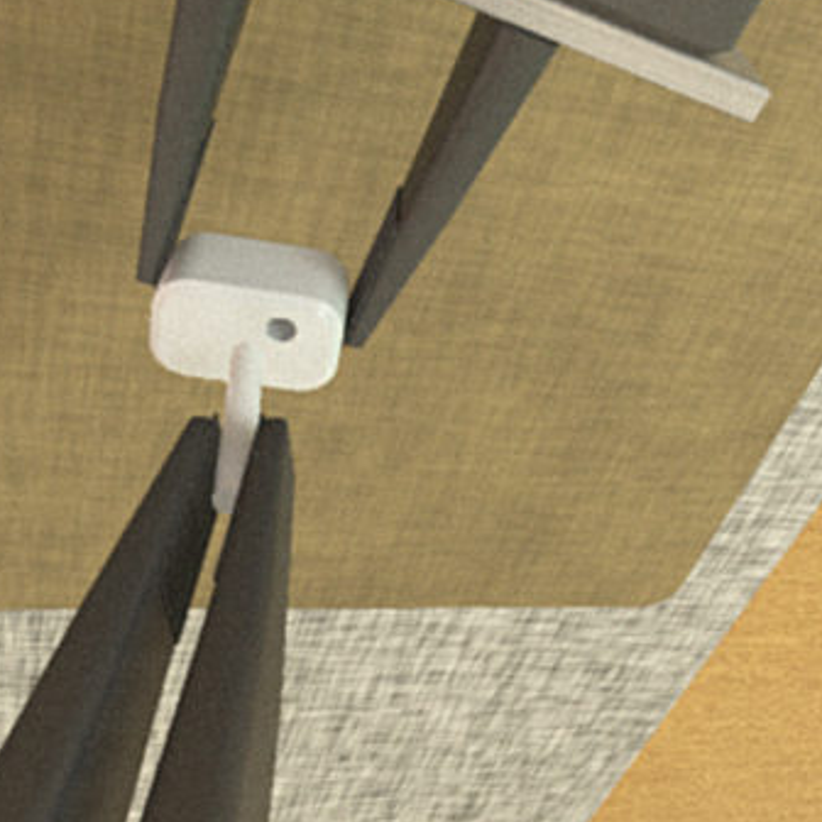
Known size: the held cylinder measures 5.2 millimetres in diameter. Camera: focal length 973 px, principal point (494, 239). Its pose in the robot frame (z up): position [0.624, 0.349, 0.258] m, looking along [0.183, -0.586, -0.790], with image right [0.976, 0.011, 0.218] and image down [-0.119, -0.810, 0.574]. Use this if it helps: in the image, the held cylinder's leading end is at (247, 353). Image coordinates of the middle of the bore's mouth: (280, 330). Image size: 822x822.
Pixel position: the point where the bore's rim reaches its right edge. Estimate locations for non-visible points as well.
(296, 334)

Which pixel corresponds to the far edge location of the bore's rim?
(277, 342)

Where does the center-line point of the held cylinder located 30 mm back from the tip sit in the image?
(234, 481)

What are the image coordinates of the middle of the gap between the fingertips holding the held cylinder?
(244, 444)

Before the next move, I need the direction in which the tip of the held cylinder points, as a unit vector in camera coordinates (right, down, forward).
[-0.15, -0.51, 0.85]

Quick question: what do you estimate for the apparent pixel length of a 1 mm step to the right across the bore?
5.9

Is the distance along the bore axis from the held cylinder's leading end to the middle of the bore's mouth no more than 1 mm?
no

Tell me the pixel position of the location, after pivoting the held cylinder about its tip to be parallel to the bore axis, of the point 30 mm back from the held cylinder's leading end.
(212, 487)

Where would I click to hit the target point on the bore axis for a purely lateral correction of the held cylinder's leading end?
(276, 351)

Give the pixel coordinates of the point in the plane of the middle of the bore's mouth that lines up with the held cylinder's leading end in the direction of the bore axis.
(253, 333)

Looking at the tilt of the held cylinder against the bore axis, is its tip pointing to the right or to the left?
left

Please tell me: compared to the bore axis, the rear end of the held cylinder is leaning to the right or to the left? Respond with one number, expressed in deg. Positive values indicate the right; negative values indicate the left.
5.2

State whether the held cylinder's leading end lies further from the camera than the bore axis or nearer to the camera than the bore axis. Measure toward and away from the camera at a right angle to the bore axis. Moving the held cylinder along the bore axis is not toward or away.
further

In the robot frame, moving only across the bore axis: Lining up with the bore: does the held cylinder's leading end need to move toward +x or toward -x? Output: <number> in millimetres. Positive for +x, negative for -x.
4.7

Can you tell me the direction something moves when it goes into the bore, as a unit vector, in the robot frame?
[0.17, -0.06, -0.98]

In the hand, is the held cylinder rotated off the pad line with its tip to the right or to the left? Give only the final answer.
left

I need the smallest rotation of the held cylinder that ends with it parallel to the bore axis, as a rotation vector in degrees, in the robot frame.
[2, -6, 1]

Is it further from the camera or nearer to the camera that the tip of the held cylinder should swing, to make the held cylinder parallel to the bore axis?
nearer

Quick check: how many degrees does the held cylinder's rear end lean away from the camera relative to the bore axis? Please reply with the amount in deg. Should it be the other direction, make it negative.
-3.5
